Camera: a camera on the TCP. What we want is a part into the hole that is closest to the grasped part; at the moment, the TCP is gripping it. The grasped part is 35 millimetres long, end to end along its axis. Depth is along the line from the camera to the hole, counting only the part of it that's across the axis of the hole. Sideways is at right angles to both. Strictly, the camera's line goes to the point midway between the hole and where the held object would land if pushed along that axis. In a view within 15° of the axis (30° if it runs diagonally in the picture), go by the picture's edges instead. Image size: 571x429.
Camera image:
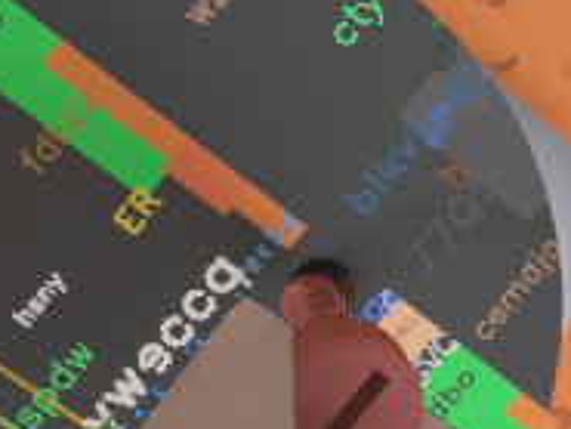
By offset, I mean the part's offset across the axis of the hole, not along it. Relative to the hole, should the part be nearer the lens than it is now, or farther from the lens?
Farther

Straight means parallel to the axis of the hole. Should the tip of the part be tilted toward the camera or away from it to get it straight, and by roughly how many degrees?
Toward the camera, 5°

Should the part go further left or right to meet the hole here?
right

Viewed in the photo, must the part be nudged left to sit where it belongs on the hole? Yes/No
No

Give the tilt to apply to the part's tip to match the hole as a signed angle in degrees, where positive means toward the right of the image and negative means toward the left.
-3°

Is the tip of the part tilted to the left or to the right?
The tip is tilted to the right.

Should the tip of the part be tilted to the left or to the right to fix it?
The tip should be tilted to the left.
